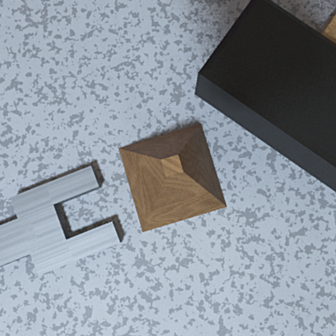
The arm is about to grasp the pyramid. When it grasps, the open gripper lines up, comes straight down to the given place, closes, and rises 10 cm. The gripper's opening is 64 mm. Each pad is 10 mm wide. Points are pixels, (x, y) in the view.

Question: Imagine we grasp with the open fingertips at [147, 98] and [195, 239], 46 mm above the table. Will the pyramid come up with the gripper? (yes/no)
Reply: yes
